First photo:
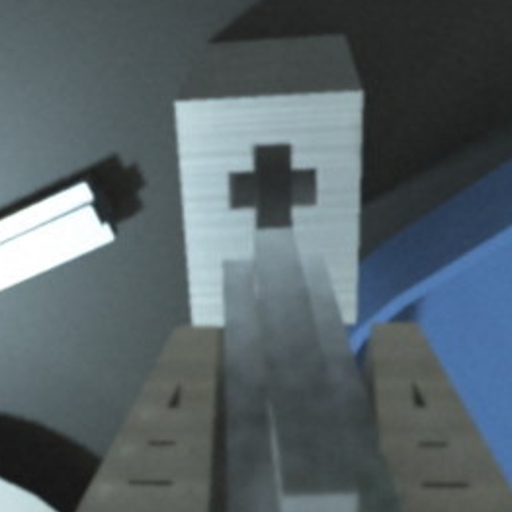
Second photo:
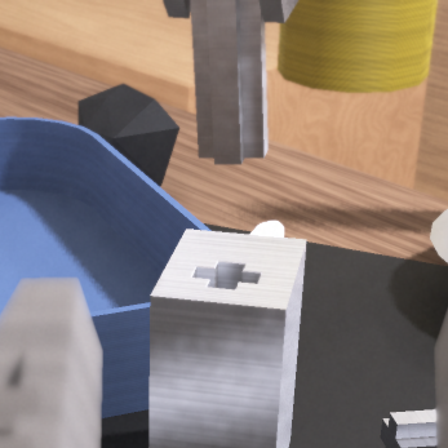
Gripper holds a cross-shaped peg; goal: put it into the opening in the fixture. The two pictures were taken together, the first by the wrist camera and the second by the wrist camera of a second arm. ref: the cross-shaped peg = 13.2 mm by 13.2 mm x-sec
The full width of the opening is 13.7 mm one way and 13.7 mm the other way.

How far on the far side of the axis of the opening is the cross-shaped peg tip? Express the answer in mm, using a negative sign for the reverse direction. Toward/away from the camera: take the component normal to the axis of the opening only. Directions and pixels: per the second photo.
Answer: 4.1
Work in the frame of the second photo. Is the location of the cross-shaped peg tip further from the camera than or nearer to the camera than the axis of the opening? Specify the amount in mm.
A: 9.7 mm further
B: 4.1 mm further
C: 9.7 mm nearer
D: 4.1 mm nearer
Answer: B
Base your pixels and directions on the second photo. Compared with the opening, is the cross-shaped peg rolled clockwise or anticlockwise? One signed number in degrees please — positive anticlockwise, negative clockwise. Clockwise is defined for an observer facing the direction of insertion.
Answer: 0
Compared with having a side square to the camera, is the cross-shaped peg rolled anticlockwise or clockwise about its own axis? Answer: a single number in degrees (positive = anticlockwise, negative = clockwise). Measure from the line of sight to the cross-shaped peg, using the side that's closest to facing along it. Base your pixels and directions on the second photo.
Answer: -10
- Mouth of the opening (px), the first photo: [273, 189]
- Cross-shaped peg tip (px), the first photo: [272, 276]
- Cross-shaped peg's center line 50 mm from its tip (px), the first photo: [308, 500]
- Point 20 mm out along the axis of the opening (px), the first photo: [270, 234]
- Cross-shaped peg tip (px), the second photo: [233, 153]
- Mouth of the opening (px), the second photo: [226, 274]
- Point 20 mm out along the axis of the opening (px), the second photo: [230, 182]
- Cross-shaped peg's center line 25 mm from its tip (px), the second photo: [228, 26]
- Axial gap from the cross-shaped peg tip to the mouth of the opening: 24.6 mm
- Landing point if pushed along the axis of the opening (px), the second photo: [228, 266]
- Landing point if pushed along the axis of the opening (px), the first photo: [275, 215]
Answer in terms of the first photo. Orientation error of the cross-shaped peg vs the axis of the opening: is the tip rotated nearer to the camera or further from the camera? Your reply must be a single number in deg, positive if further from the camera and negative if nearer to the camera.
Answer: 1
